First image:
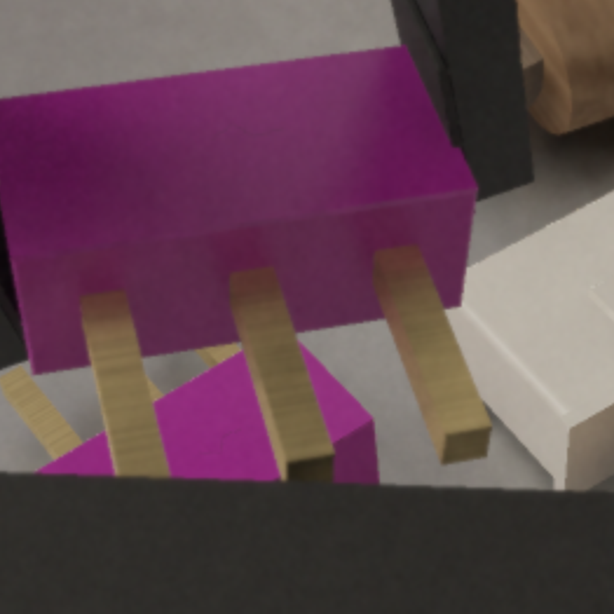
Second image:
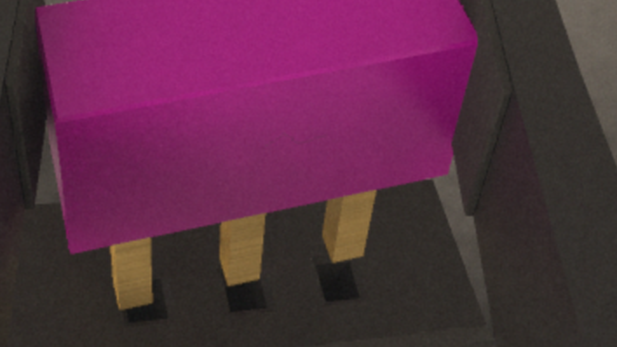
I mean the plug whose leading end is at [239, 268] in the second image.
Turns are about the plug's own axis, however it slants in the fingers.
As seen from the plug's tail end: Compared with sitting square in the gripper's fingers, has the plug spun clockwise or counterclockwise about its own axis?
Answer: counterclockwise
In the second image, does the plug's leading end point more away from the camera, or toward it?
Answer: away
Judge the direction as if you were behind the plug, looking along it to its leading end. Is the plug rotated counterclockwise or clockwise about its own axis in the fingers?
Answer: counterclockwise
